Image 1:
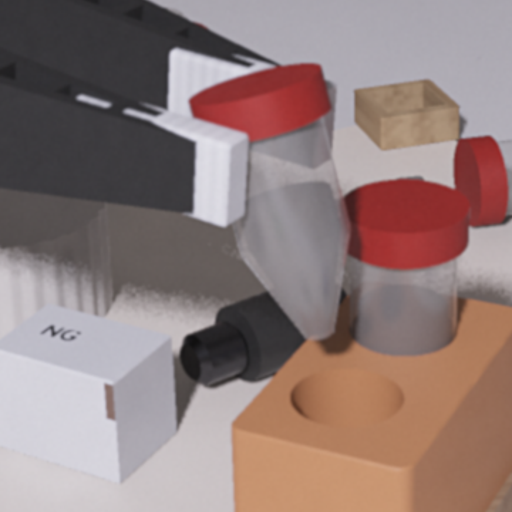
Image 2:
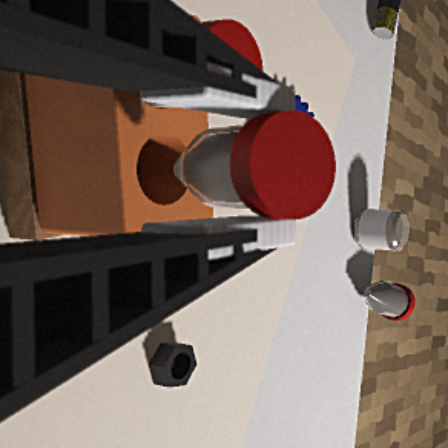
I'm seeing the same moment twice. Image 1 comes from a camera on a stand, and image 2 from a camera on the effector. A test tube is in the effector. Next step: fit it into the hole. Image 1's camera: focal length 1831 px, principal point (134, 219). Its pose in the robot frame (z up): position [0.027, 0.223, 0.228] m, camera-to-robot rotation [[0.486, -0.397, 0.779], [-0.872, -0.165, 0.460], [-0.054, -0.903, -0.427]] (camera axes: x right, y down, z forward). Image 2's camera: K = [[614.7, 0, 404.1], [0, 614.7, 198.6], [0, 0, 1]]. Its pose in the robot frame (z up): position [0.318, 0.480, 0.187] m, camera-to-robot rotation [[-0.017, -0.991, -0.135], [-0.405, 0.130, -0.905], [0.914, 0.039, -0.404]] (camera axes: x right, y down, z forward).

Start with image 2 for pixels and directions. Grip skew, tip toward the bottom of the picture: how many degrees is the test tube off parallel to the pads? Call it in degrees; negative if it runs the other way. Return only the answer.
0
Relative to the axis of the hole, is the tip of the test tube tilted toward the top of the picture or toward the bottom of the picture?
Down
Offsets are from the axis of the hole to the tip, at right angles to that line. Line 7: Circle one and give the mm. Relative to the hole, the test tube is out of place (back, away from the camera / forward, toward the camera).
Forward, toward the camera, 5.8 mm
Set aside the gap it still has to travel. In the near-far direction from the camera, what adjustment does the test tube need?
Move it farther from the camera.
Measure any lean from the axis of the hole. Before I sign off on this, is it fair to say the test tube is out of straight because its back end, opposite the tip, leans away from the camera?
No
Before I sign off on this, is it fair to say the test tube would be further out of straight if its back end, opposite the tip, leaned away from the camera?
No
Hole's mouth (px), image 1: (346, 397)
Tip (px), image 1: (319, 334)
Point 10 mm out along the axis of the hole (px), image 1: (346, 351)
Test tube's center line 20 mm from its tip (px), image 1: (294, 235)
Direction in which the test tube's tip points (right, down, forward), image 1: [0.26, 0.94, 0.23]
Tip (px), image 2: (181, 169)
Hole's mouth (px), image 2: (165, 169)
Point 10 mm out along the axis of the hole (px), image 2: (191, 169)
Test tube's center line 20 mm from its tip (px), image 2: (222, 167)
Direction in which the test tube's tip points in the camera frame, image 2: [-0.76, -0.01, 0.65]
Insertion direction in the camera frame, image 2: [-0.91, -0.04, 0.40]
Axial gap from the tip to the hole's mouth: 11.9 mm
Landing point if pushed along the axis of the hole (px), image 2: (150, 168)
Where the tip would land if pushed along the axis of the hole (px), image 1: (320, 389)
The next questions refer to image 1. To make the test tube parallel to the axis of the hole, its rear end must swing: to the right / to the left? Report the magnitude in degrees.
13° right
